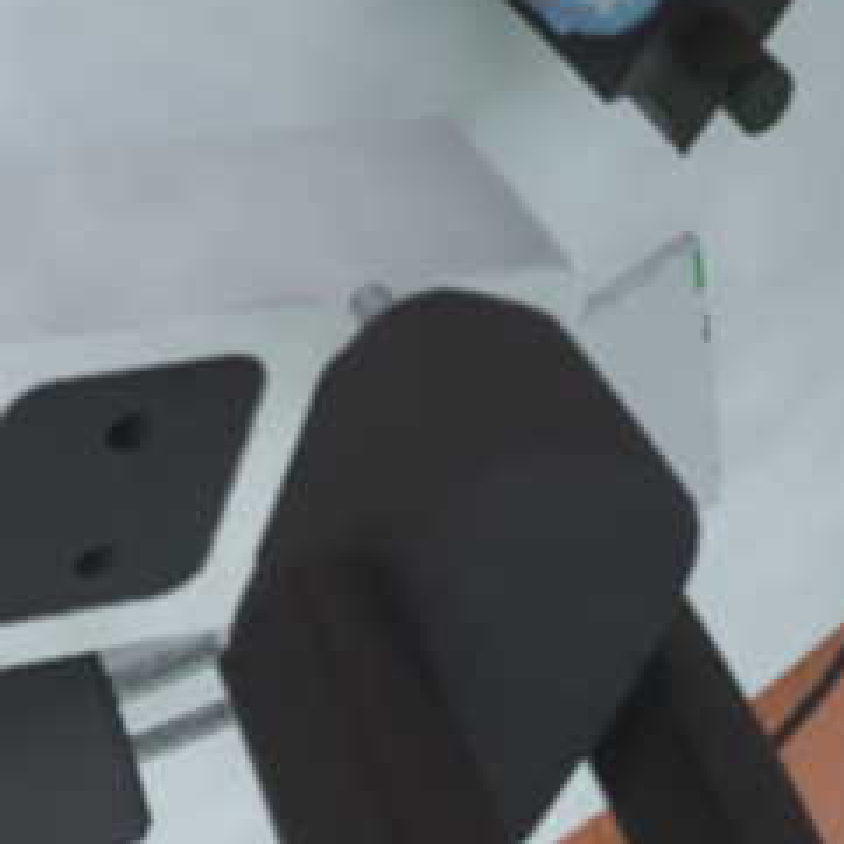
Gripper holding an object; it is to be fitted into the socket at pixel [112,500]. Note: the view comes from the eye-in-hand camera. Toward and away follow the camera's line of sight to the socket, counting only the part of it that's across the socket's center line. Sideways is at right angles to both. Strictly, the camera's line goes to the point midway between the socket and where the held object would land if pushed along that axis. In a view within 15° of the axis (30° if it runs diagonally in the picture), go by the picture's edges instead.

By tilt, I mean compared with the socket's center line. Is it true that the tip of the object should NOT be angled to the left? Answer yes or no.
no

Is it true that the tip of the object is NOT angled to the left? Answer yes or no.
yes

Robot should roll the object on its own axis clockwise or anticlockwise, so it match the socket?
anticlockwise

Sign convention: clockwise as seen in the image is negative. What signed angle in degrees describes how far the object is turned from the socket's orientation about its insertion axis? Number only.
-10

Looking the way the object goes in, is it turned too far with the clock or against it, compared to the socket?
With it

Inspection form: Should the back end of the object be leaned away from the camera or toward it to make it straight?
The back end should be leaned 17° away from the camera.

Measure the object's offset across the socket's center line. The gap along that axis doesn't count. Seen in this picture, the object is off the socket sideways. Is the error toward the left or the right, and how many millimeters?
Toward the right, 24.3 mm

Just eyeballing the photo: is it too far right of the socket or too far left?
It's too far right.

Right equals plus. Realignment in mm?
-24.3 mm

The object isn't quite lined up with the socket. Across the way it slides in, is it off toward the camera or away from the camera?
toward

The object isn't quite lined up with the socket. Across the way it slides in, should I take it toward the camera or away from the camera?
away

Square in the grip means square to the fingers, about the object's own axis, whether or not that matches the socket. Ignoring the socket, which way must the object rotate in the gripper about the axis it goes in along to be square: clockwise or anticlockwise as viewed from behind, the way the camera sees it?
clockwise

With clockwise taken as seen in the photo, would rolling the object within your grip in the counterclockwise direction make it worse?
Yes
